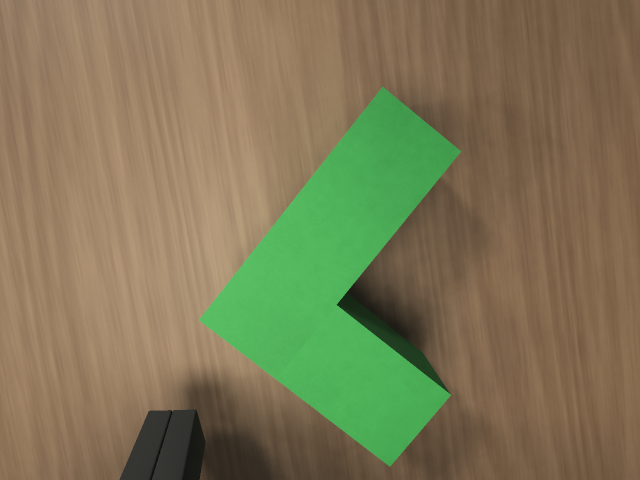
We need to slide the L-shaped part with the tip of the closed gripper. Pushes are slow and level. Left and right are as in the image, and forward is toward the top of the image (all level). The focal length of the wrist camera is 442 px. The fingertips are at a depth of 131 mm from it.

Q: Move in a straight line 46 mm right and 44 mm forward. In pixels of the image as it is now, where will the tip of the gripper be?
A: (331, 282)

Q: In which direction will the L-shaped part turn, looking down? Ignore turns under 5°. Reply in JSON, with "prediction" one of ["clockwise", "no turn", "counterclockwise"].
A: {"prediction": "no turn"}
